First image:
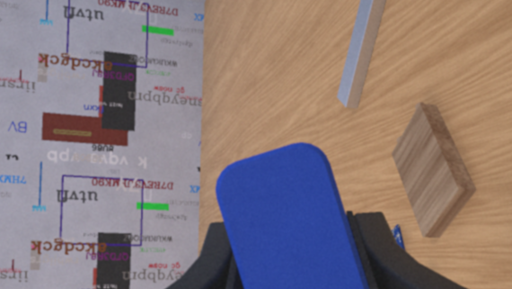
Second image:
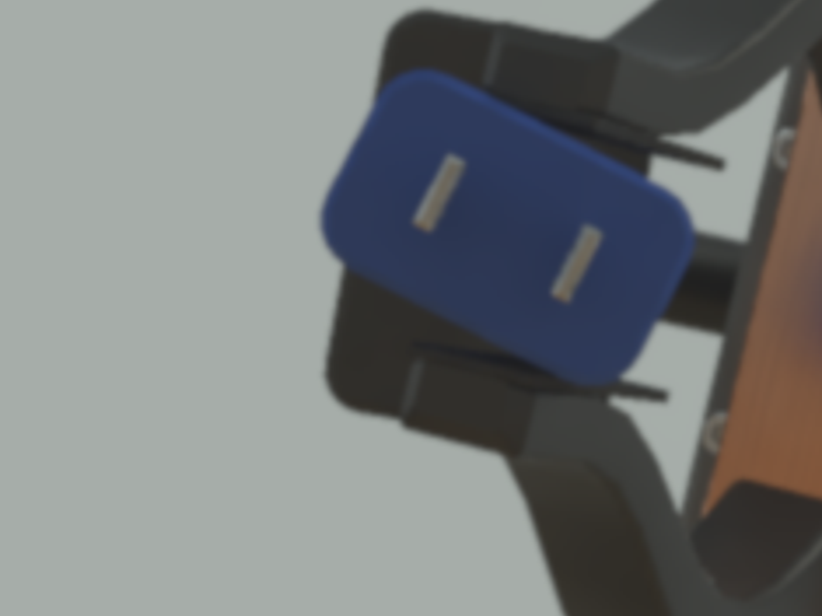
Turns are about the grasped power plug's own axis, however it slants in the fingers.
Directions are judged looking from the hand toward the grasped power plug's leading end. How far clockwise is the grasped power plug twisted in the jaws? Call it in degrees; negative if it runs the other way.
-14
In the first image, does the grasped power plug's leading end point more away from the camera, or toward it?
Away
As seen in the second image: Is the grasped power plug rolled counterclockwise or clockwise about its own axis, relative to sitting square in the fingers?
Clockwise
